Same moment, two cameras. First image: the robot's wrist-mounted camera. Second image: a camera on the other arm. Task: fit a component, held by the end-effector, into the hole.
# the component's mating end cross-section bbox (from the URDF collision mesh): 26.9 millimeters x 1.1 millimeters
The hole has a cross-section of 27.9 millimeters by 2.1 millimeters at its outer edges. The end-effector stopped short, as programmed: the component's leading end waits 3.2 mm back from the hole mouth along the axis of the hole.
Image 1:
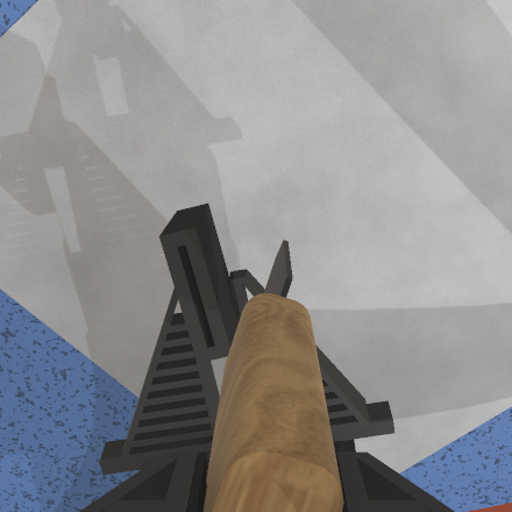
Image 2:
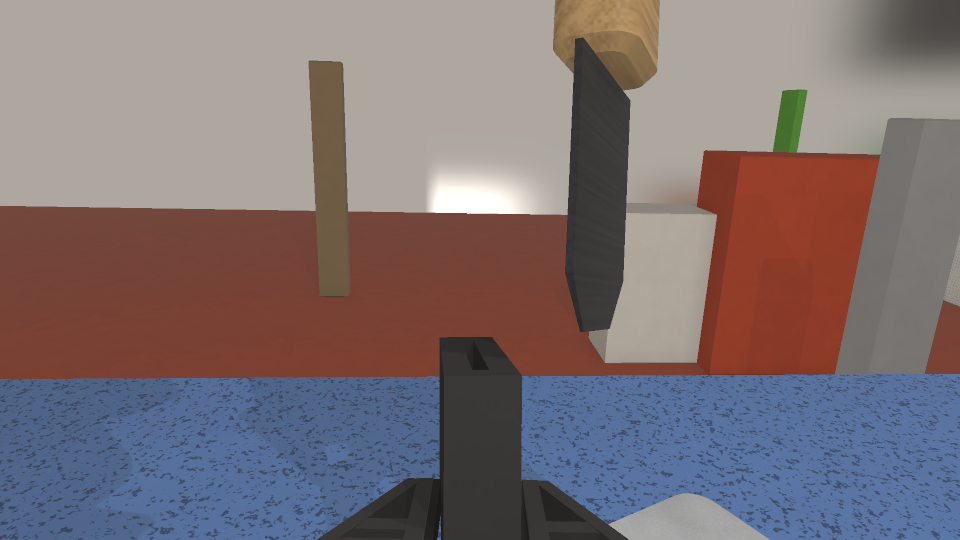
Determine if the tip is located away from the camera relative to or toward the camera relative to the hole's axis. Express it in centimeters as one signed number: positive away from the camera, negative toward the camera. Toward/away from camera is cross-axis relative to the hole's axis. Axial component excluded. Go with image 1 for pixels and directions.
-0.9
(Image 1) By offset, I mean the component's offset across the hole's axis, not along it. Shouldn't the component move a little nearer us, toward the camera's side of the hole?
No
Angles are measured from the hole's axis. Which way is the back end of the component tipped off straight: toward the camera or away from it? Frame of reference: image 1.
The back end is tipped toward the camera.
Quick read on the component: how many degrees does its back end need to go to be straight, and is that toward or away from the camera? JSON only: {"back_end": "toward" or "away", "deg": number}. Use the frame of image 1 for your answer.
{"back_end": "away", "deg": 4}
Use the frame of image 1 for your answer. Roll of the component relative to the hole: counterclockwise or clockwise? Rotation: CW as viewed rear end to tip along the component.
Clockwise
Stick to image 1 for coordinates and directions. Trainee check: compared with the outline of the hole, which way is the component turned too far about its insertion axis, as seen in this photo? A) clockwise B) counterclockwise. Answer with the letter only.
A
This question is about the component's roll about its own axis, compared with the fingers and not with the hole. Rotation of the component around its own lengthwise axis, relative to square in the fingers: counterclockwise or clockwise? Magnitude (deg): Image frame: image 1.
18° clockwise
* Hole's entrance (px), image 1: [196, 297]
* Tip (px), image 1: [267, 284]
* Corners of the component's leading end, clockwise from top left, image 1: [275, 258], [277, 258], [260, 310], [258, 309]
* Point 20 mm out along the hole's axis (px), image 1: [184, 329]
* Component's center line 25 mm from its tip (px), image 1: [267, 317]
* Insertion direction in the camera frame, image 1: [0.02, -0.22, 0.97]
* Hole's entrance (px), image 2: [472, 352]
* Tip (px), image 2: [595, 330]
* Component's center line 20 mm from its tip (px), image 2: [601, 199]
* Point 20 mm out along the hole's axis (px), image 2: [473, 218]
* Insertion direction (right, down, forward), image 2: [0.00, 1.00, 0.02]
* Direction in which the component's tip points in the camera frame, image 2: [-0.05, 1.00, -0.04]
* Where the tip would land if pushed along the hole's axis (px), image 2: [595, 351]
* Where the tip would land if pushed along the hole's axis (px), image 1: [268, 279]
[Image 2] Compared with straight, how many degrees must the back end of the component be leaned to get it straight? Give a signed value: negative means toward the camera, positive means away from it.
-4°
